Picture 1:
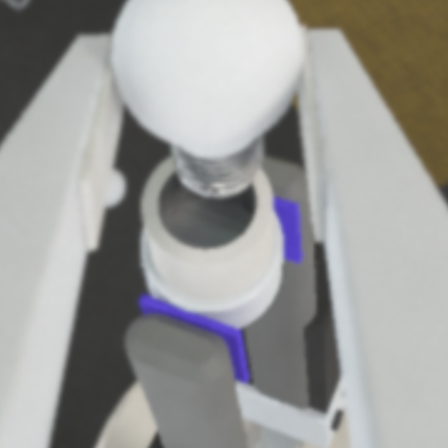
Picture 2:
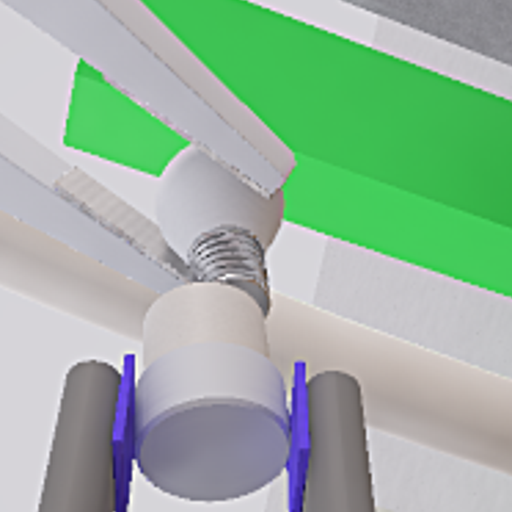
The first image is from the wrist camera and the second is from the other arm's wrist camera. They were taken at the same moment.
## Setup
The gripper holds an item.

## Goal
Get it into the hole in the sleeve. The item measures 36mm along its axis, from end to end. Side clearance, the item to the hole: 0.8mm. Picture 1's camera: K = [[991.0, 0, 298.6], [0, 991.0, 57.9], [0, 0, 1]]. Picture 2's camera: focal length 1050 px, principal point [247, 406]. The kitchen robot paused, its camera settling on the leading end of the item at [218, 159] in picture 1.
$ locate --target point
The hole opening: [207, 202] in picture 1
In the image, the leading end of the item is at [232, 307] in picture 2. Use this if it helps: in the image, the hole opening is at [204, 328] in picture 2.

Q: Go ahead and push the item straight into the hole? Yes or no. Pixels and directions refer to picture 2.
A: No. Move the item 4.4 mm left and 0.7 mm to the near side. Then push it straight in.
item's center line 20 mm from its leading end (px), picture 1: [211, 79]
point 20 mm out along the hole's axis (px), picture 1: [199, 130]
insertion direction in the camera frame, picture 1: [-0.03, 0.55, 0.83]
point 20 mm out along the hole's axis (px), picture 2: [196, 241]
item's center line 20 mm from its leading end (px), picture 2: [222, 225]
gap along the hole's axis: 4.6 mm
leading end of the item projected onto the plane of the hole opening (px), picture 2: [234, 329]
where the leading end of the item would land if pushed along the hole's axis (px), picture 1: [219, 174]
